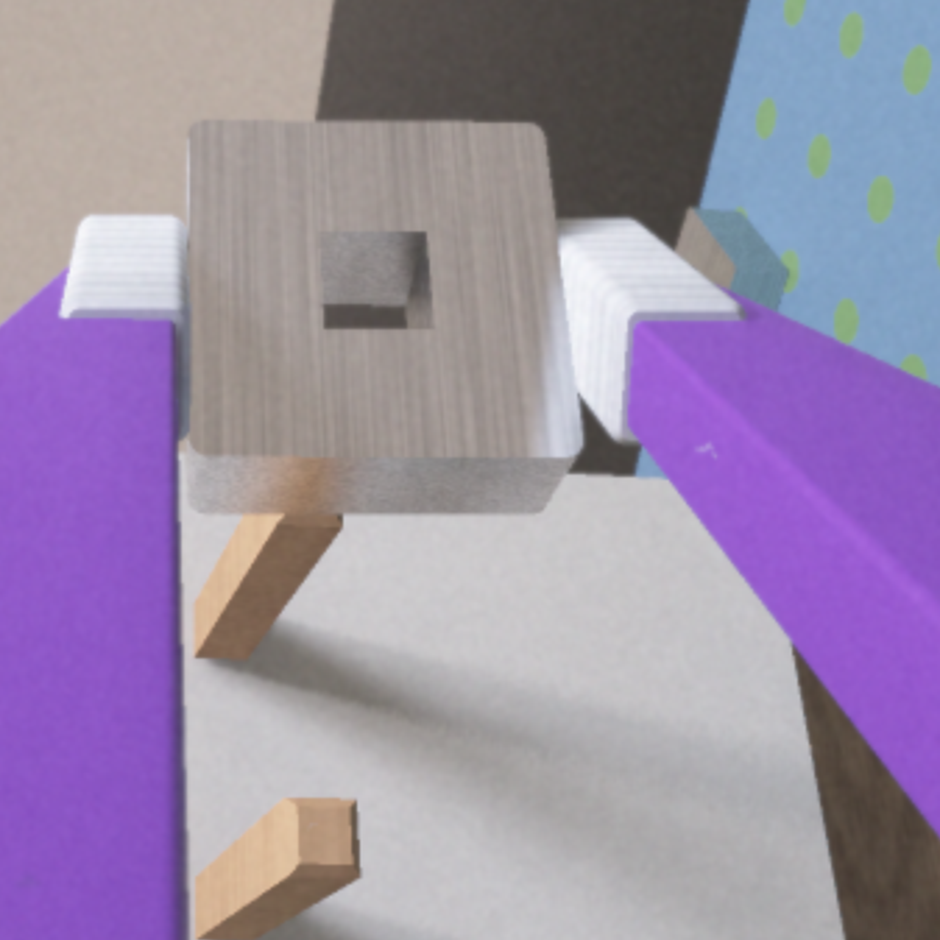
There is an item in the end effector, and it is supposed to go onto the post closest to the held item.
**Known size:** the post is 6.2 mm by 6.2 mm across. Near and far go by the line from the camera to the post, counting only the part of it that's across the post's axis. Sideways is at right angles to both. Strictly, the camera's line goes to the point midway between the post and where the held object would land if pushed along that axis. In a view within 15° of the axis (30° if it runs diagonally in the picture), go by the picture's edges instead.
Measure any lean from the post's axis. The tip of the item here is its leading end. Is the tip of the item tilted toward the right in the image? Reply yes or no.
yes
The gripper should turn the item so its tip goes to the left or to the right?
So the tip goes to the left.
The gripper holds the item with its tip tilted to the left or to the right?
The tip is tilted to the right.
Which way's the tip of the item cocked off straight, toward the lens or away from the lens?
Away
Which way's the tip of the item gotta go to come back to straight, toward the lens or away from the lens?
Toward
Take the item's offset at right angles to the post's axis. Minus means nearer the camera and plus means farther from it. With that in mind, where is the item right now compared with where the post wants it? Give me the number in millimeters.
-1.8 mm
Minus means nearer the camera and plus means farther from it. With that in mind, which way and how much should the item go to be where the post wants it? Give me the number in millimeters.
+1.8 mm
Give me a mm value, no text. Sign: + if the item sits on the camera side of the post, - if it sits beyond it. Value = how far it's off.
1.8
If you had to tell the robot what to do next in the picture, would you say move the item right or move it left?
I'd say move it right.
